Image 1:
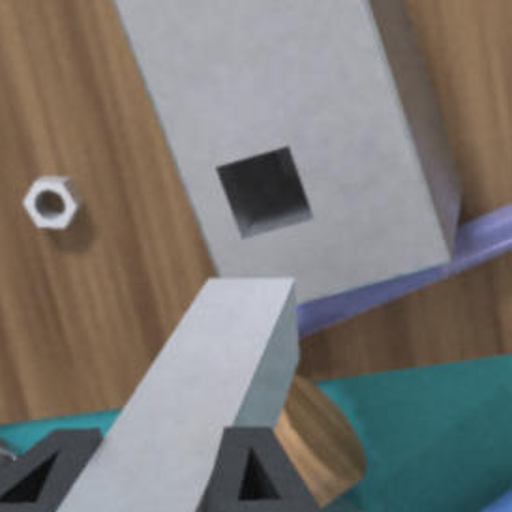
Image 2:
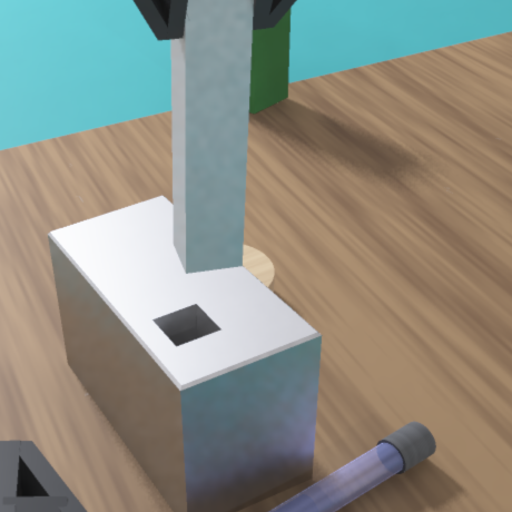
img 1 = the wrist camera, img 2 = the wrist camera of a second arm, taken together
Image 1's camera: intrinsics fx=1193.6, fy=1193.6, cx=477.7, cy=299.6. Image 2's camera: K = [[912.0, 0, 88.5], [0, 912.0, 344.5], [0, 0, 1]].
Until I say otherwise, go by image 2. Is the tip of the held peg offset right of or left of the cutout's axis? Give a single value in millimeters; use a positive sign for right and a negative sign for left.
5.4
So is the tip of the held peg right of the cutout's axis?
yes
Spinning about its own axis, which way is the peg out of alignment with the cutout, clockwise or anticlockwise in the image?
It's out clockwise.
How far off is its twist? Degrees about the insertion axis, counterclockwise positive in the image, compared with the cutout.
-16
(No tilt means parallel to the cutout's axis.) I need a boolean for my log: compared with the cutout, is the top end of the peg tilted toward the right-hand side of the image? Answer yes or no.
yes
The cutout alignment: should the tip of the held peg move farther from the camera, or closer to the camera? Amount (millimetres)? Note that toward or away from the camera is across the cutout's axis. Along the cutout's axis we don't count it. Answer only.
11.0 mm farther
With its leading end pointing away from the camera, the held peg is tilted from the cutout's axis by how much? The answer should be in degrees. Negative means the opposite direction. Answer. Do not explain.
-1
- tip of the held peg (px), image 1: (254, 319)
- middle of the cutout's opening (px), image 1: (265, 193)
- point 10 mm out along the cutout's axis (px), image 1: (252, 209)
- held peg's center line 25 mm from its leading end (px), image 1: (222, 385)
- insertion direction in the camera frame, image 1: [0.02, -0.33, 0.94]
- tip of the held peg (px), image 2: (207, 255)
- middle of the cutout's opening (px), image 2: (186, 324)
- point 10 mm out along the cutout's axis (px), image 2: (184, 292)
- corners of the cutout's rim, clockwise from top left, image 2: (151, 319), (196, 303), (222, 329), (176, 346)
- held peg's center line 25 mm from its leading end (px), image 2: (208, 150)
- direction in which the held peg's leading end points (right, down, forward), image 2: [0.07, 0.79, 0.61]
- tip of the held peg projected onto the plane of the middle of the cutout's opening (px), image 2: (209, 351)
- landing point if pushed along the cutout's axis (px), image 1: (287, 261)
